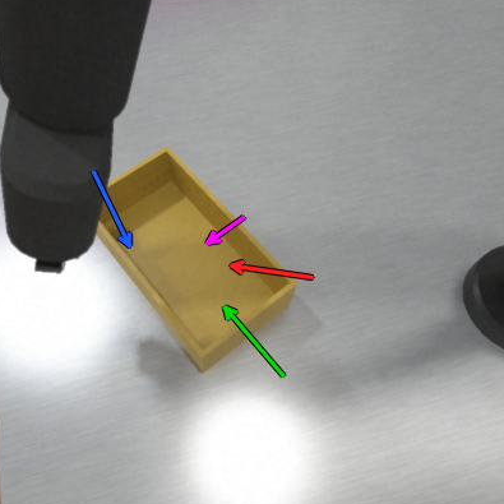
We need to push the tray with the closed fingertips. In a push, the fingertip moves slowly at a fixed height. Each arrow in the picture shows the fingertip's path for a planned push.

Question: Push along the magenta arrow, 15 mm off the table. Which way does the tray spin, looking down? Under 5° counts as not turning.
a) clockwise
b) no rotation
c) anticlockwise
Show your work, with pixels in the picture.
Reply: The push goes from (243, 217) to (208, 242).
In the picture, it goes mostly left.
The center of mass is at (185, 257).
The push's line passes through the center of mass.
Pushing left, through the center of mass, slides it with almost no turn.
Answer: b
